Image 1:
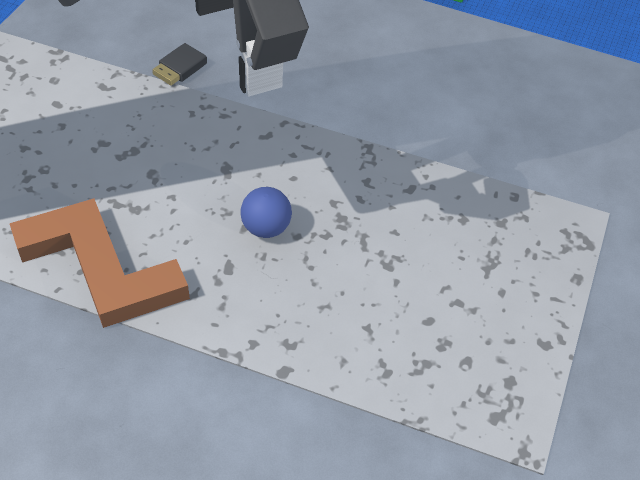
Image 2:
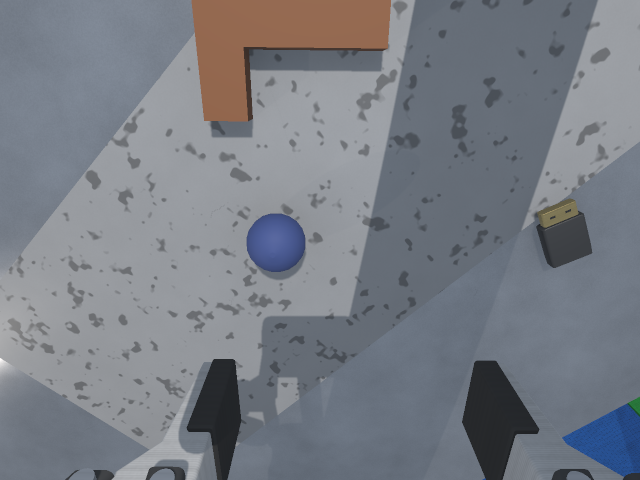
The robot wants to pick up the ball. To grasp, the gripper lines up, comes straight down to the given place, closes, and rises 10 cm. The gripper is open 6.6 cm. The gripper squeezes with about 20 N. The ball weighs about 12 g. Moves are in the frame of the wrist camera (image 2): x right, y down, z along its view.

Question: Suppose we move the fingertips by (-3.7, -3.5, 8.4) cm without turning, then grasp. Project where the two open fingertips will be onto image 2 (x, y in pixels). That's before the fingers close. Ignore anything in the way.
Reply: (201, 256) and (330, 257)

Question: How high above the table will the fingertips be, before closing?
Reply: 4.0 cm

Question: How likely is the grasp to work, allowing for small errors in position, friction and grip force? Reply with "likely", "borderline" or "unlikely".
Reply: unlikely

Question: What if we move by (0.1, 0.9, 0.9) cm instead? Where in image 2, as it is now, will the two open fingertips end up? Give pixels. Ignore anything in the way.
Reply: (246, 407) and (458, 409)

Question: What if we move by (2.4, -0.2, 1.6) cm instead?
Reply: (322, 365) and (521, 366)

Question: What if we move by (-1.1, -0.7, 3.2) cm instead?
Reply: (227, 337) and (403, 338)

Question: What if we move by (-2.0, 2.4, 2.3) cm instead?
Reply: (196, 431) and (384, 432)

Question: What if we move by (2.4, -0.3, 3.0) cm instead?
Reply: (321, 349) and (500, 350)

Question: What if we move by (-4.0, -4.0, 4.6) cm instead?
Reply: (166, 248) and (327, 249)
